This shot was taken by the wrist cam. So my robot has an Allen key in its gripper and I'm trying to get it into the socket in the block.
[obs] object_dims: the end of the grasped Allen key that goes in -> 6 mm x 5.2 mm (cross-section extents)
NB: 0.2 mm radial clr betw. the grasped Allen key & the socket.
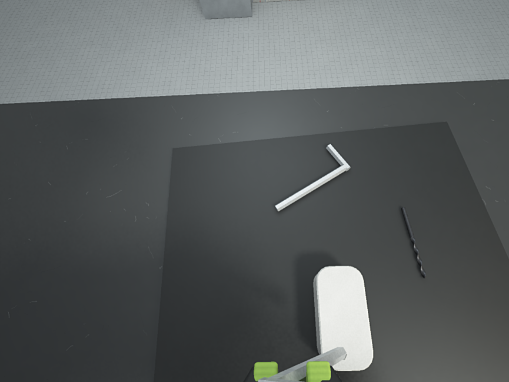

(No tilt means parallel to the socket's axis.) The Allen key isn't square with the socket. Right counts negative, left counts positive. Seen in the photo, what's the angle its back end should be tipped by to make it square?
-26.3°

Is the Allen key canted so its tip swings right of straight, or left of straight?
Right

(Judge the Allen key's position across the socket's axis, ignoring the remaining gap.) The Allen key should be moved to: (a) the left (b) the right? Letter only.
b

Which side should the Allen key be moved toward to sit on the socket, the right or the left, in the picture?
right

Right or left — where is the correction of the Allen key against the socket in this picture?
Right

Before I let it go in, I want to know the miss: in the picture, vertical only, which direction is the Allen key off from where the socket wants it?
Up

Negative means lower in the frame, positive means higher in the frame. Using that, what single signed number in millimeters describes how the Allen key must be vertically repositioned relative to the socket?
-4.4 mm

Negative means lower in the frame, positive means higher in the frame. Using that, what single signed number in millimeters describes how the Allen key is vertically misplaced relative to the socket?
+4.4 mm
